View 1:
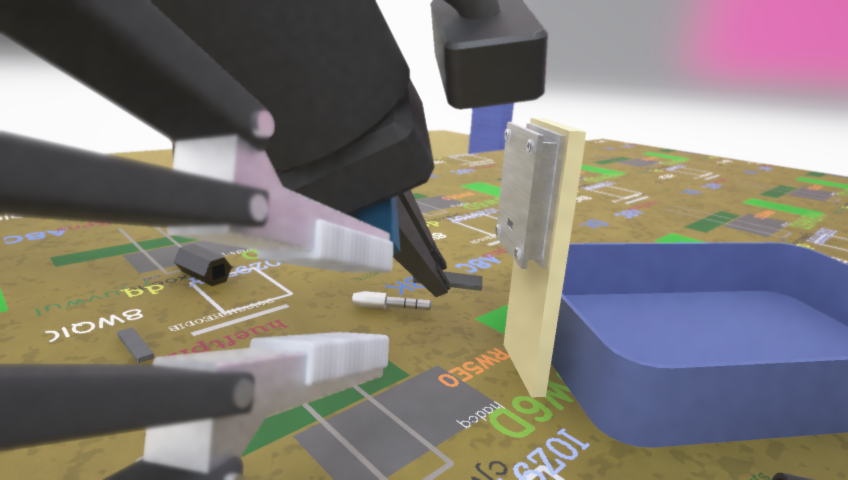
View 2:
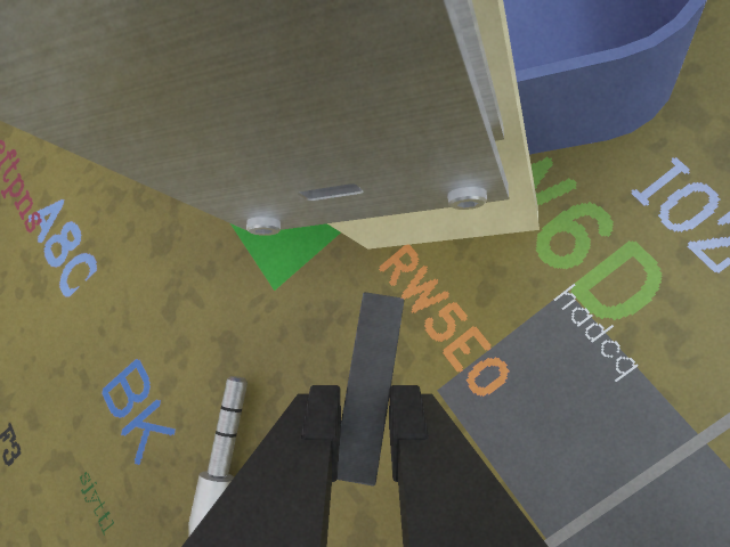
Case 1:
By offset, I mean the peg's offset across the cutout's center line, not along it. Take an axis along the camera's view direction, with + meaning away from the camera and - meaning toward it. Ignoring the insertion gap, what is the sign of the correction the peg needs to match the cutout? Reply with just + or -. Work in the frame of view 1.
-
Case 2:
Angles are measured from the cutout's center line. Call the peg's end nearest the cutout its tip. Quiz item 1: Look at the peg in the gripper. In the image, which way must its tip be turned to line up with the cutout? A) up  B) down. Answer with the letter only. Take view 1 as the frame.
A
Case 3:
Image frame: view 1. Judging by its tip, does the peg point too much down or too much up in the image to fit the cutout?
down
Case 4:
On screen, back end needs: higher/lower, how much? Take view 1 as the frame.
Lower, 6.9°
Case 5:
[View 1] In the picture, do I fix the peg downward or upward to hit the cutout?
Fix it upward in the picture.
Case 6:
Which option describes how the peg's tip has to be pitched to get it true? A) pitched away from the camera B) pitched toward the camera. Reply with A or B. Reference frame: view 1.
A
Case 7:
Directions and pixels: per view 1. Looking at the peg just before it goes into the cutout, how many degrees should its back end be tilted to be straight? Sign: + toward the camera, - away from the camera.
+8.5°
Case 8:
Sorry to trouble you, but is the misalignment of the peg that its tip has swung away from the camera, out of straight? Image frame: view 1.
No
